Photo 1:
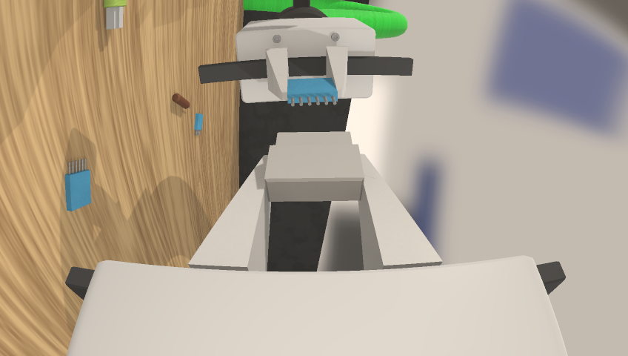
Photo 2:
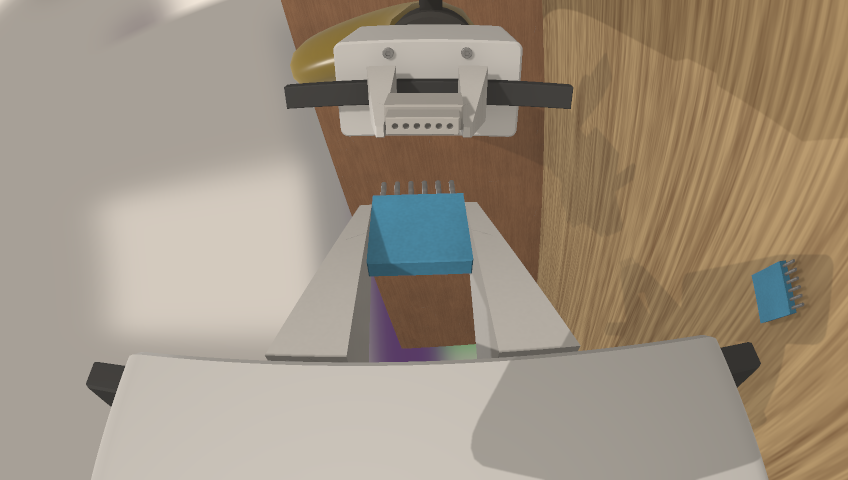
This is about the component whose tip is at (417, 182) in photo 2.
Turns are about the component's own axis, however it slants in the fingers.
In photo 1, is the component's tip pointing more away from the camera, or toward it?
toward
